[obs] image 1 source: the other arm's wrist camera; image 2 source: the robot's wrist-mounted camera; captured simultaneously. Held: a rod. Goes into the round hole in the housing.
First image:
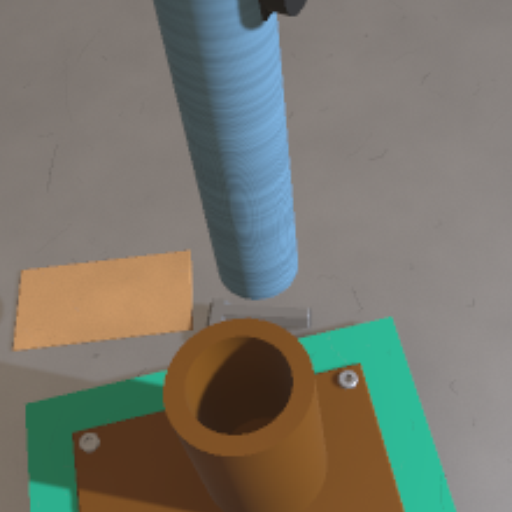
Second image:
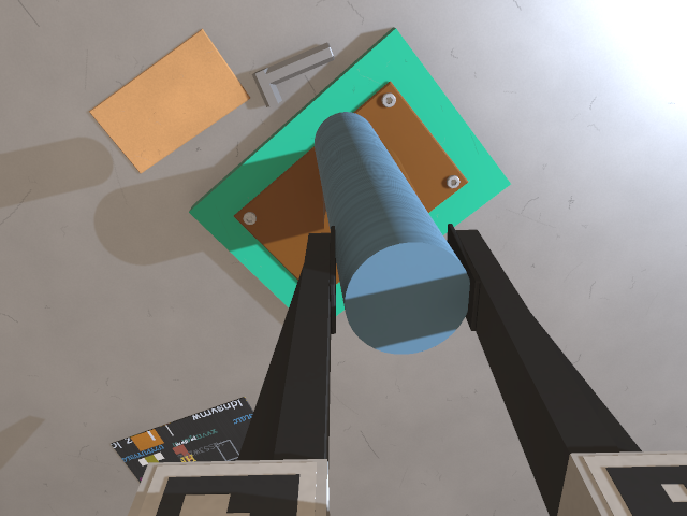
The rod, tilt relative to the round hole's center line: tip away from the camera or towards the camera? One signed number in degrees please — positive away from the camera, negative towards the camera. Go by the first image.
2
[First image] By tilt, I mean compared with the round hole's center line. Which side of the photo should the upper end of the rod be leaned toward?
The left.
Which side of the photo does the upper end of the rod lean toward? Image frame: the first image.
The right.
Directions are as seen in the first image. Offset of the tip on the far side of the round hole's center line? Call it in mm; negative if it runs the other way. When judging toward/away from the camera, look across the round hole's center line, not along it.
30.2
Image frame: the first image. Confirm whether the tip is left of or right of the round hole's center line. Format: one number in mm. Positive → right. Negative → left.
12.6
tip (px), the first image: (258, 265)
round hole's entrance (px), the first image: (238, 384)
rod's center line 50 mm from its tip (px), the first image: (237, 134)
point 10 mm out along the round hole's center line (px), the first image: (232, 365)
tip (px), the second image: (345, 143)
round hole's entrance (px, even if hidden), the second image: (374, 223)
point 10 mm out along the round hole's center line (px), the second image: (377, 234)
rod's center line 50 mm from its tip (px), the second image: (363, 189)
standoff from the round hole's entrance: 3.5 mm
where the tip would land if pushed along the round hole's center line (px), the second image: (344, 140)
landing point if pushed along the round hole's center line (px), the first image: (259, 272)
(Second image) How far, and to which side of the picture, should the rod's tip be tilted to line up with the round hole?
2° to the right
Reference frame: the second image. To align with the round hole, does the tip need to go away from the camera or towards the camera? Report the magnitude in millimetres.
away, 32.6 mm
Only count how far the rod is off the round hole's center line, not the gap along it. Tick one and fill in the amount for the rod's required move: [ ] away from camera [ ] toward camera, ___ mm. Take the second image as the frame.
Away from camera, 32.6 mm
